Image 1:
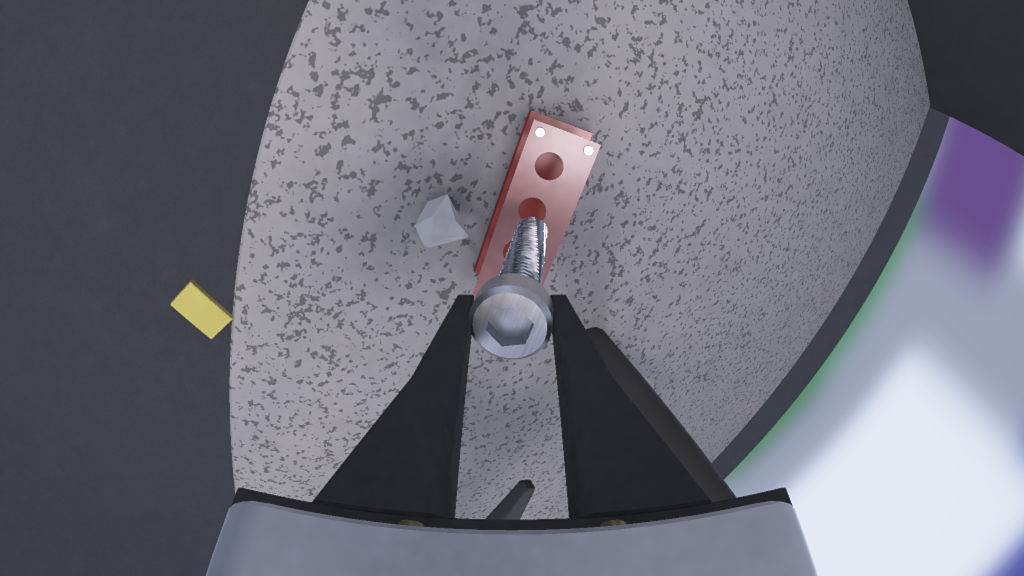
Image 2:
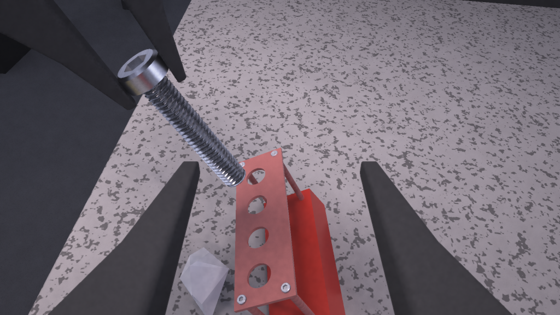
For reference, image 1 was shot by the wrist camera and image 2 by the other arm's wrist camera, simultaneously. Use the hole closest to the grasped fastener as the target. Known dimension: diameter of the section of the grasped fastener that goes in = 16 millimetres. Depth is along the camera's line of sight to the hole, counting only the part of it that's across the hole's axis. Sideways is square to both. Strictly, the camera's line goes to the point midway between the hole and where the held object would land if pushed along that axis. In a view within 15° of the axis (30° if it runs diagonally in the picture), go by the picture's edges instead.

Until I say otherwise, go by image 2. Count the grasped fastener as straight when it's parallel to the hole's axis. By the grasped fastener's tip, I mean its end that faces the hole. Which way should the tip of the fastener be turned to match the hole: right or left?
Left
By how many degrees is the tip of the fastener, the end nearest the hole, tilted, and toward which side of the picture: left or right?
3° to the right
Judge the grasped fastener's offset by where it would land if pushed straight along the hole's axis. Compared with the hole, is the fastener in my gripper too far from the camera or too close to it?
It's too close to the camera.
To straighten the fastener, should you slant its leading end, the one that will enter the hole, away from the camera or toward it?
away
